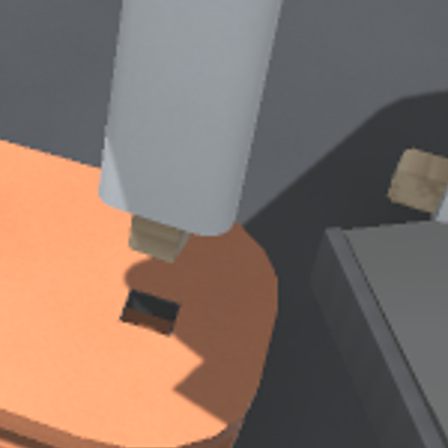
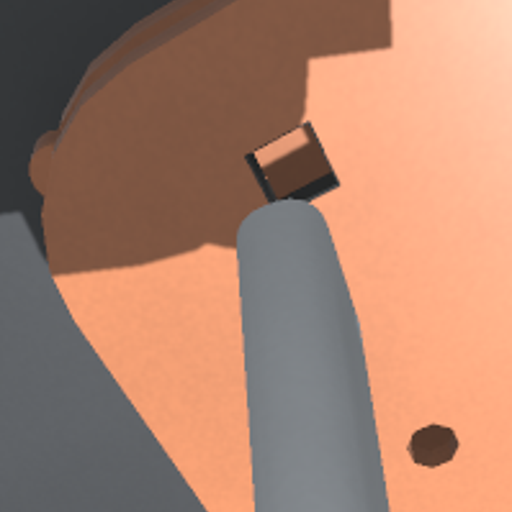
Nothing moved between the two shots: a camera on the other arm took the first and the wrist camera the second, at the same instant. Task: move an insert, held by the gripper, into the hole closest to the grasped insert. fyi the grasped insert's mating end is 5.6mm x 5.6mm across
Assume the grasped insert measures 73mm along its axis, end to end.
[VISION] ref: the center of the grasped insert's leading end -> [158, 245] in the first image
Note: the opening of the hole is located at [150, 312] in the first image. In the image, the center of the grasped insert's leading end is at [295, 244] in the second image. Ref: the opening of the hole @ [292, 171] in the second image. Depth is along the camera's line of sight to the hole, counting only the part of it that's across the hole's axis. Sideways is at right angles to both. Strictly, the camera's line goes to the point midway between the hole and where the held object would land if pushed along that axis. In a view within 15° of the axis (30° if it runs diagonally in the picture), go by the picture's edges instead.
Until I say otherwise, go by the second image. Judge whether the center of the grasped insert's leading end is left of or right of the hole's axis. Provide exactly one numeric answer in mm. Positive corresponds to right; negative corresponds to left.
-0.1
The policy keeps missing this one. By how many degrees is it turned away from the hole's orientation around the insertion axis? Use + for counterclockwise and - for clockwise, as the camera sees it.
-9°
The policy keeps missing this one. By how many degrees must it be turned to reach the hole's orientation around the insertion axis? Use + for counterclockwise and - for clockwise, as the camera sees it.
9°
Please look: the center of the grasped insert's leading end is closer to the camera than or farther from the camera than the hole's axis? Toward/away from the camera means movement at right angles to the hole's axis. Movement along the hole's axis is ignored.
farther
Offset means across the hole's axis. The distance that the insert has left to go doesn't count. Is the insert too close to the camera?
No.
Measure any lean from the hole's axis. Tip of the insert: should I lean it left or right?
Right.
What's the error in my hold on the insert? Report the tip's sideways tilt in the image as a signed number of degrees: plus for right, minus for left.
-2°
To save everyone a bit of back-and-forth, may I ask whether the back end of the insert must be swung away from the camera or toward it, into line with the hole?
Toward
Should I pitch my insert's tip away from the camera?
Yes.
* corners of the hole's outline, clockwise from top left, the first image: [131, 289], [178, 304], [168, 335], [120, 319]
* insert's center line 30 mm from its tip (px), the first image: [195, 28]
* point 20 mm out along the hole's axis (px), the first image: [190, 189]
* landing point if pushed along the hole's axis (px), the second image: [292, 189]
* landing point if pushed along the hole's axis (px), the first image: [139, 304]
